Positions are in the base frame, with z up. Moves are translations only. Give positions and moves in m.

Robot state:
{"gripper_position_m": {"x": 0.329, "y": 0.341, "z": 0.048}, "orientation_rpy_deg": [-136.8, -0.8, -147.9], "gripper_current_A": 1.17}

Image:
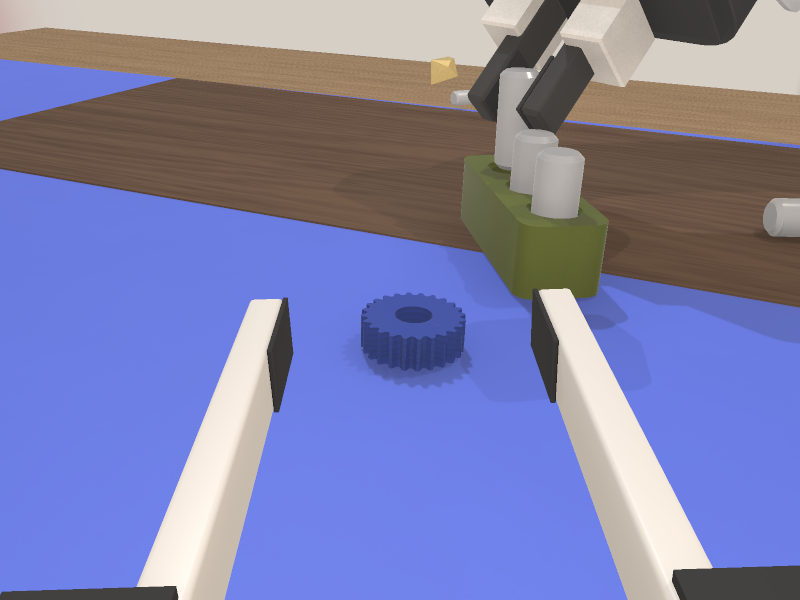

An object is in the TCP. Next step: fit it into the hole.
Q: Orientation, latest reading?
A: [-136.8, -0.8, -147.9]

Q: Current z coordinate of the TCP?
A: 0.048

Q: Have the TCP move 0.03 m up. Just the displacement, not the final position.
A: {"x": 0.000, "y": 0.000, "z": 0.030}
